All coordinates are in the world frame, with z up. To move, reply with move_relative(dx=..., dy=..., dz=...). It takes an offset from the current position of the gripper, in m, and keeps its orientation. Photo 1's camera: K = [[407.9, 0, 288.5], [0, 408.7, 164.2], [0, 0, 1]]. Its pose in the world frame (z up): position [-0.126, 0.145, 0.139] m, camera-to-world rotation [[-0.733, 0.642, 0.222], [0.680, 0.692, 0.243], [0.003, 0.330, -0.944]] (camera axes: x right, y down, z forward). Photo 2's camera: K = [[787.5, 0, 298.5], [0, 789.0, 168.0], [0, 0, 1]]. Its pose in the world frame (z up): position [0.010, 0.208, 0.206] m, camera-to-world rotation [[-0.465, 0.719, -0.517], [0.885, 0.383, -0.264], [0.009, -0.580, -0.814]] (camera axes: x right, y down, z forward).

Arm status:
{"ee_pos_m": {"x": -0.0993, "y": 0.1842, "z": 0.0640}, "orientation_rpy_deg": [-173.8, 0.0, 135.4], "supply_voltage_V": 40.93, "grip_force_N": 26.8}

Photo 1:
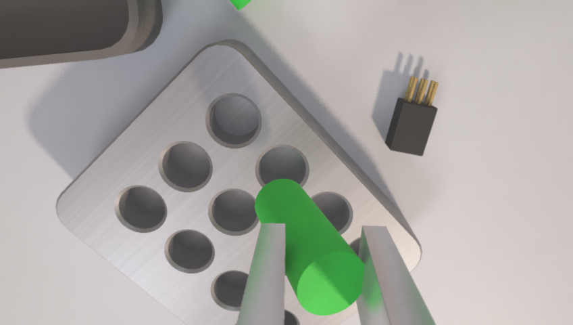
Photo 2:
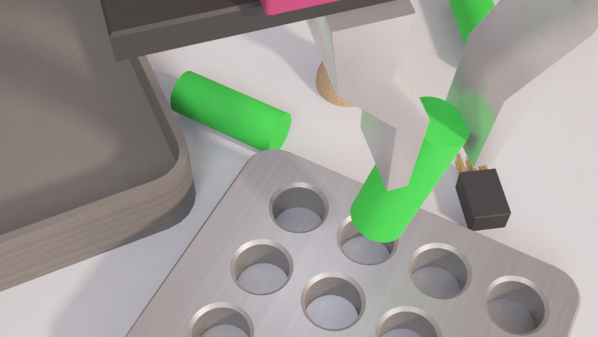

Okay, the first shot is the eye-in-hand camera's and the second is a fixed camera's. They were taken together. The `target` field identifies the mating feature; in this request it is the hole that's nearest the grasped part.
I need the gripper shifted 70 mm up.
move_relative(dx=0.0000, dy=0.0000, dz=0.0700)

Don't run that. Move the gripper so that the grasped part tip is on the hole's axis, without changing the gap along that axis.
move_relative(dx=-0.0027, dy=-0.0025, dz=0.0000)
